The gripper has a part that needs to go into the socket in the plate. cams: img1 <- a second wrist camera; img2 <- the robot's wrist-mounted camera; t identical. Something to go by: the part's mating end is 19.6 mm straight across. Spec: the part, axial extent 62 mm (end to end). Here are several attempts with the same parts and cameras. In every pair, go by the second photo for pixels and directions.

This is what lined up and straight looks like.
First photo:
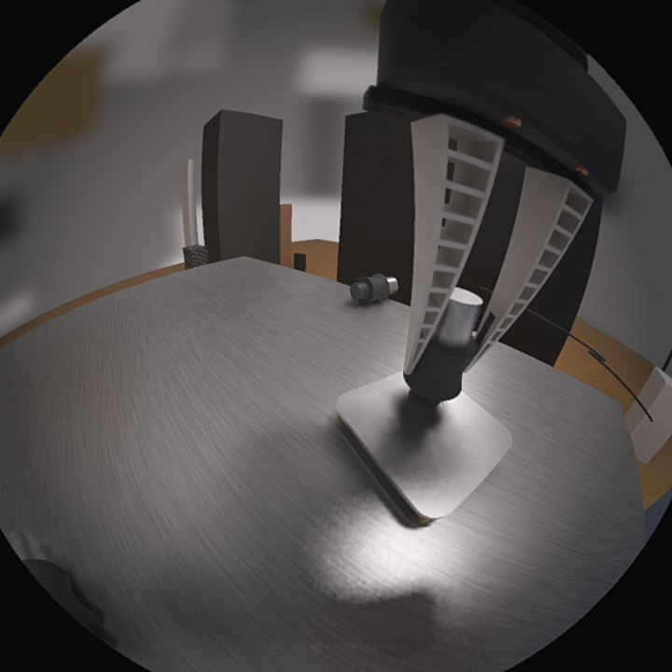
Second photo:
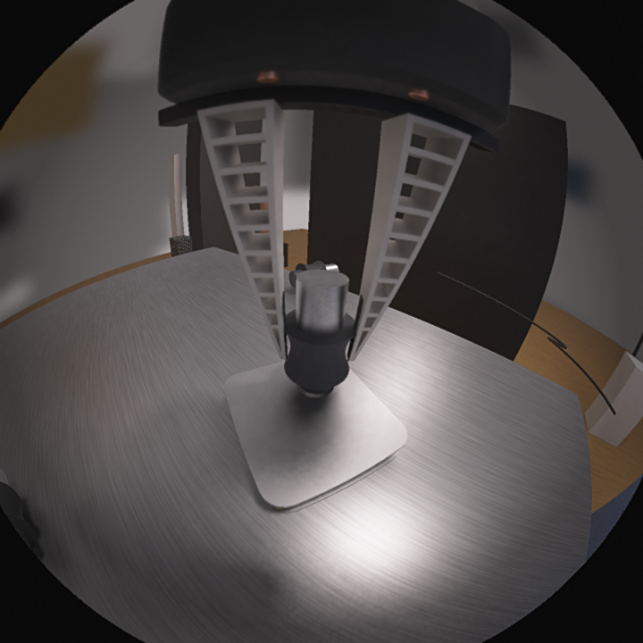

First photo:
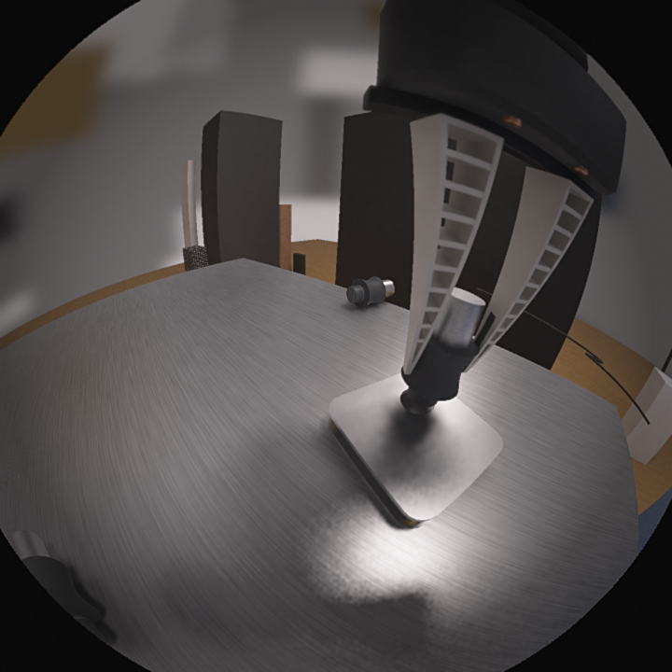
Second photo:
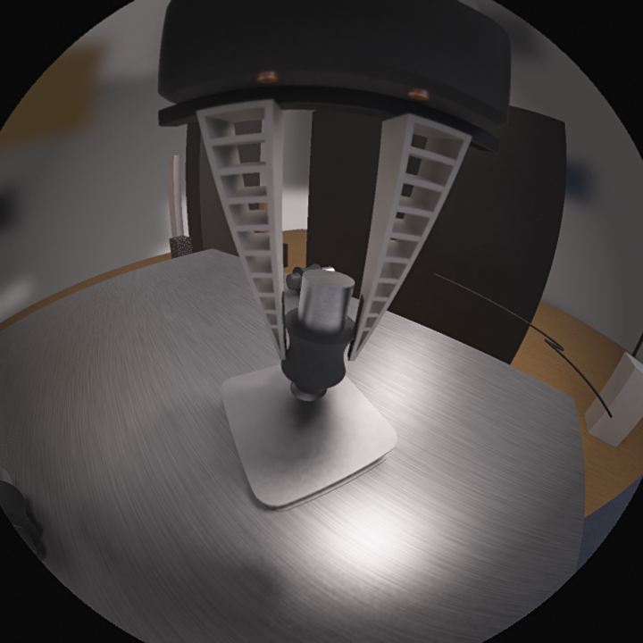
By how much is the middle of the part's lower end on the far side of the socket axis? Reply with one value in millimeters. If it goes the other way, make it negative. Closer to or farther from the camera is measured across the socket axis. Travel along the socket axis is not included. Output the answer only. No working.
-2
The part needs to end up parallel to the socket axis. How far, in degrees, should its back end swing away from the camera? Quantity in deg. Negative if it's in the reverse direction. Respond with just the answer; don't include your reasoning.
-1
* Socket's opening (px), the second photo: [308, 386]
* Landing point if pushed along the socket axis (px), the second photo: [310, 388]
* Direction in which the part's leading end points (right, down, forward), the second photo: [-0.13, 0.87, 0.48]
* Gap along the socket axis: 5 mm

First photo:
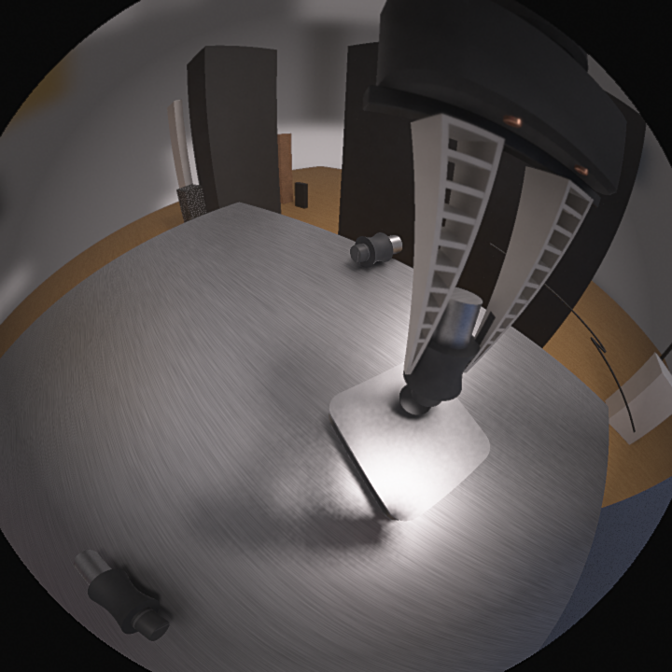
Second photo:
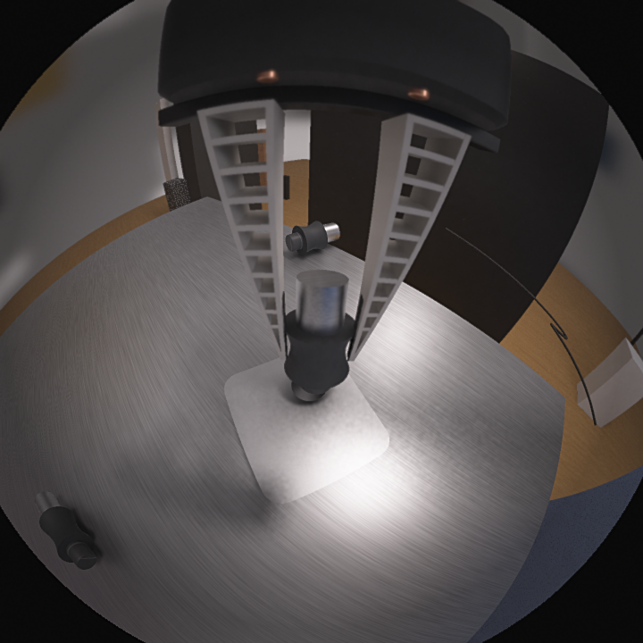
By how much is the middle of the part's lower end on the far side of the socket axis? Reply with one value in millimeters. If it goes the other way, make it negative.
-2
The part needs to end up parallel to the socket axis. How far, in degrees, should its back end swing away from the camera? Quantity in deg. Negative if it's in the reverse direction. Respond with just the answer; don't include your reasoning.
-18
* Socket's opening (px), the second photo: [309, 384]
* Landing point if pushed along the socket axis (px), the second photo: [315, 387]
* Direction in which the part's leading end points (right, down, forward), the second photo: [-0.04, 0.87, 0.50]
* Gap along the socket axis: 7 mm

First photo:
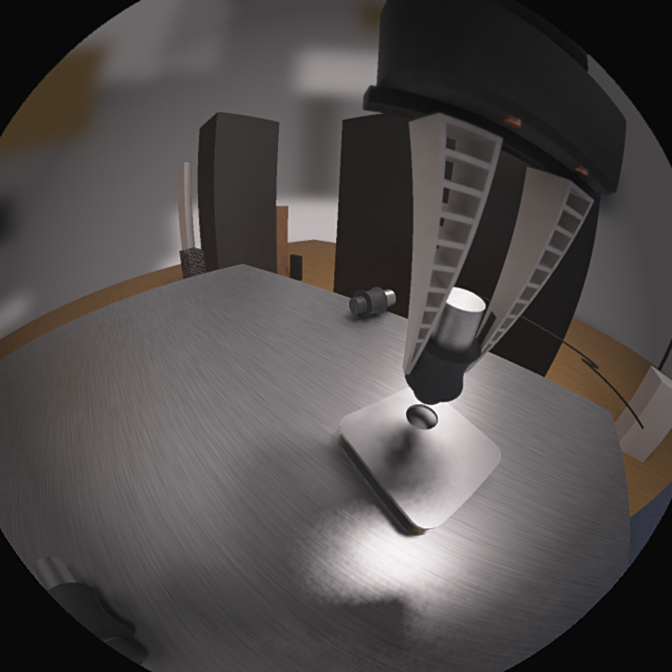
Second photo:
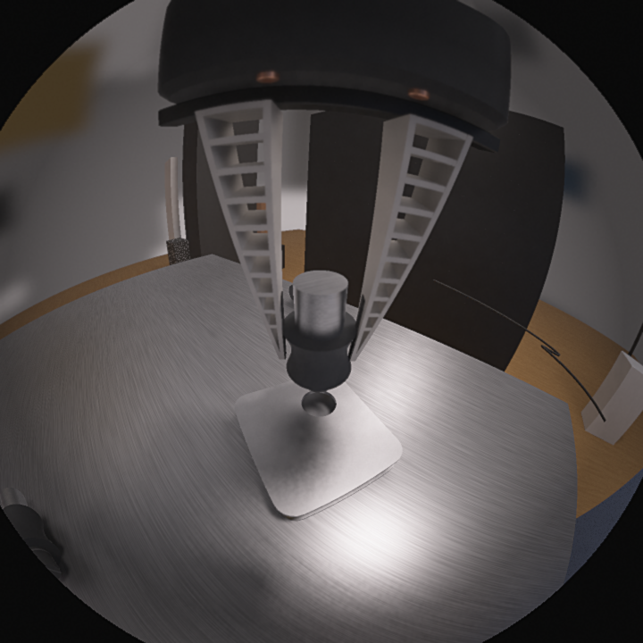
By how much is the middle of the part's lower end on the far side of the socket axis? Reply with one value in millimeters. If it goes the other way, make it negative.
2
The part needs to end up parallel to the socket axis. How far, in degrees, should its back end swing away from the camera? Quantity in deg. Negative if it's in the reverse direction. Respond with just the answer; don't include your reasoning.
6
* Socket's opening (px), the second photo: [318, 402]
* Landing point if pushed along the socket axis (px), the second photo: [316, 399]
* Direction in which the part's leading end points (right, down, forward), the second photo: [0.00, 0.81, 0.58]
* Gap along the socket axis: 18 mm
